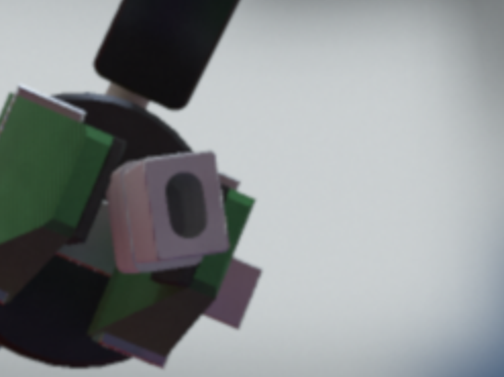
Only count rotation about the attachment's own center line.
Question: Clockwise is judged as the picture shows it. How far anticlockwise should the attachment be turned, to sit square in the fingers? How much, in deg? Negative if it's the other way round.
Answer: -31
